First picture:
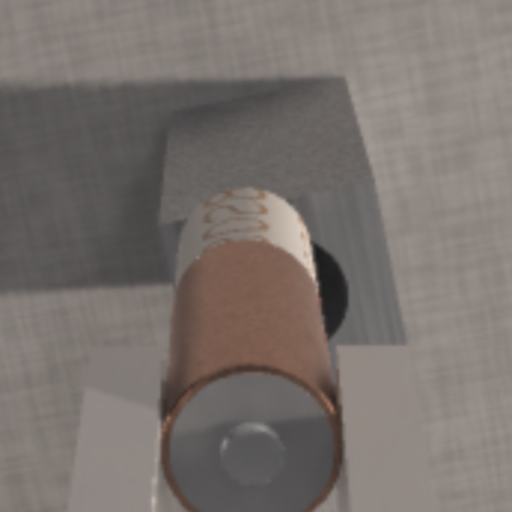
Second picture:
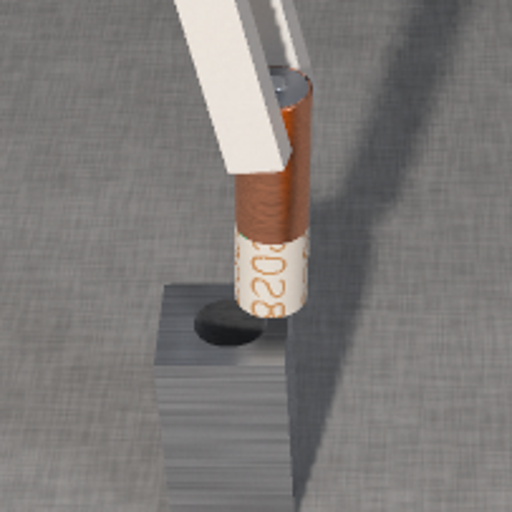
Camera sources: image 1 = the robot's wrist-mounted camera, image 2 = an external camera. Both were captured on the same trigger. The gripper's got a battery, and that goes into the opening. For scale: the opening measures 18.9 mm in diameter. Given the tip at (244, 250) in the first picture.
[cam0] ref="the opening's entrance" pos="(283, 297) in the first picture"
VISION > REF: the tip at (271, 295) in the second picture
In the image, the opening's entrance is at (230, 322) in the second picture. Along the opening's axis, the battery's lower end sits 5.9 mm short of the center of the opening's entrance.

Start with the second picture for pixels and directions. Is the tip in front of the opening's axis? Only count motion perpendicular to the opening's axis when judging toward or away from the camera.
No
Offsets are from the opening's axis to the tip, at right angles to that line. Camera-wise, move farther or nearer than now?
Nearer
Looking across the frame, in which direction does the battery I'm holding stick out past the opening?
To the right.
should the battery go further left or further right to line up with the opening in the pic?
further left
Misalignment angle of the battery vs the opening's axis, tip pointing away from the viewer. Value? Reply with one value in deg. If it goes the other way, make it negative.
1
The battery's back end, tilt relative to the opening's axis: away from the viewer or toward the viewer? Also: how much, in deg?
Toward, 1°
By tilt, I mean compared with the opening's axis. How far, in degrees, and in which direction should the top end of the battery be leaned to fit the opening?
3° to the left
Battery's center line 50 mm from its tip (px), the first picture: (249, 392)
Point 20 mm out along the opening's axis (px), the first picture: (288, 357)
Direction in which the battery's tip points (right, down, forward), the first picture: [-0.02, -0.17, 0.99]
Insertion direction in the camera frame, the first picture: [-0.02, -0.23, 0.97]
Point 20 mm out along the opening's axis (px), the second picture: (225, 261)
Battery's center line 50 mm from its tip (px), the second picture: (273, 137)
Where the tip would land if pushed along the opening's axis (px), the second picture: (272, 312)
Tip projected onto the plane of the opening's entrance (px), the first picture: (243, 235)
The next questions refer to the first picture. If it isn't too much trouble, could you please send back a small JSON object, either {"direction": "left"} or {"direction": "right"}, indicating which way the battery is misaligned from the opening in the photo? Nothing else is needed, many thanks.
{"direction": "left"}
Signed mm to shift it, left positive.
-5.0 mm
